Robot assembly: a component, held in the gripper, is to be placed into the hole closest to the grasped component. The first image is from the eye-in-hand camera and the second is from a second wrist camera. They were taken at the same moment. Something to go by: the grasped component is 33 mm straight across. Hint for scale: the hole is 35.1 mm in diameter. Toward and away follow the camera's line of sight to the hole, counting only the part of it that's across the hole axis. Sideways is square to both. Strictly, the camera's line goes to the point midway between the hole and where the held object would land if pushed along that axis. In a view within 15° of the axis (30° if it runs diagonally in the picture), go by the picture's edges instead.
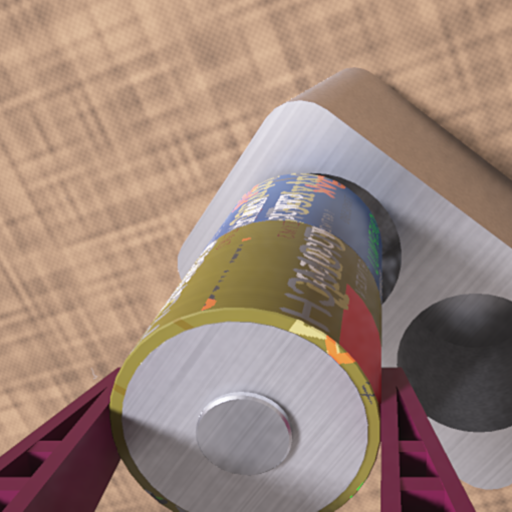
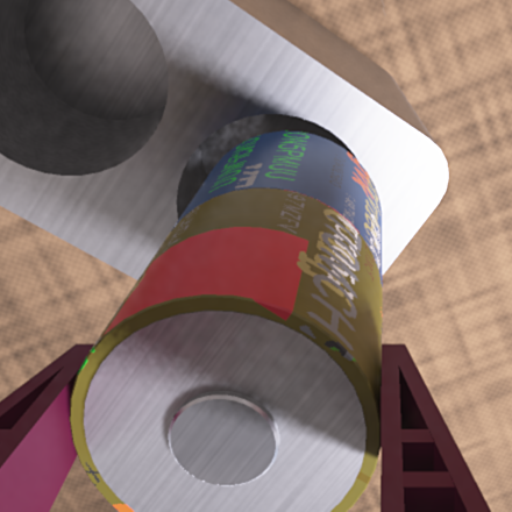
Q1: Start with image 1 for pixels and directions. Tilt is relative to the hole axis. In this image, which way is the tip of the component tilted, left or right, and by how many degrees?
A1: Left, 6 degrees
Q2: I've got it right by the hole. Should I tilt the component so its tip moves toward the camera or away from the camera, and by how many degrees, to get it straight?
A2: Tip toward the camera, 4°
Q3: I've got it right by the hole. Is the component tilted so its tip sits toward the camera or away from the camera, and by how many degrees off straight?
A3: Tip away from the camera, 4°
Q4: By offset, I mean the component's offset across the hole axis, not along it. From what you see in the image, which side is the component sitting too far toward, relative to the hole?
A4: The left
